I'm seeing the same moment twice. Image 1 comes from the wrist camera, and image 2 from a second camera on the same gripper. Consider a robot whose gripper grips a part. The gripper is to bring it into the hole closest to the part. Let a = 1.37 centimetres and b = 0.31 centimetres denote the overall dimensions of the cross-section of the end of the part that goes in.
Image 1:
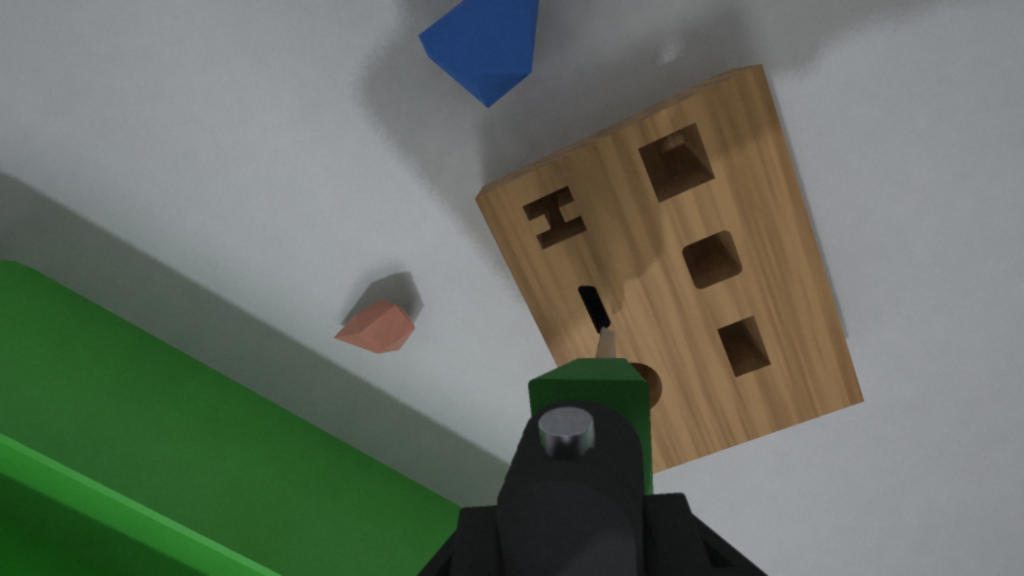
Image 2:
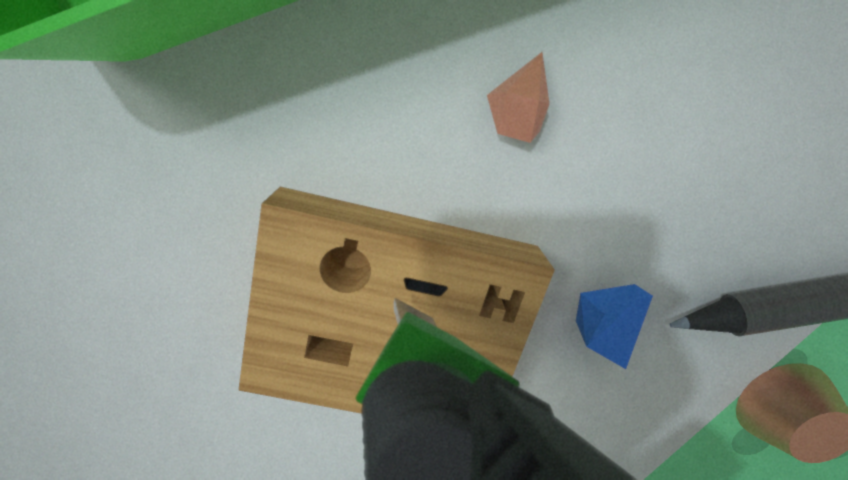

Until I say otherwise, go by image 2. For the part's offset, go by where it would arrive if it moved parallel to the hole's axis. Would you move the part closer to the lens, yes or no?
No
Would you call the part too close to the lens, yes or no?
Yes
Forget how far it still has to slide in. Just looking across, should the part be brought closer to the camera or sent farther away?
farther away
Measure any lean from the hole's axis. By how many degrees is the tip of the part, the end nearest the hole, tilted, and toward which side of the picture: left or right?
8° to the left
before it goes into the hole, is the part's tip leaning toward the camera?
no
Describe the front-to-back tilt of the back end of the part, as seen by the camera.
Leaning toward the camera
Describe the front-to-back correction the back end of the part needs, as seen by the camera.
Leaning away from the camera
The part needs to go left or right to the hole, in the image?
Right
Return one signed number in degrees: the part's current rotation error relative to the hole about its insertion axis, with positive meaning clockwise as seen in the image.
19
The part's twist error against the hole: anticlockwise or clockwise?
The twist error is clockwise.
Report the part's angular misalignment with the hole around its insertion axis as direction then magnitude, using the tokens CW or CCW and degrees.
CW 19
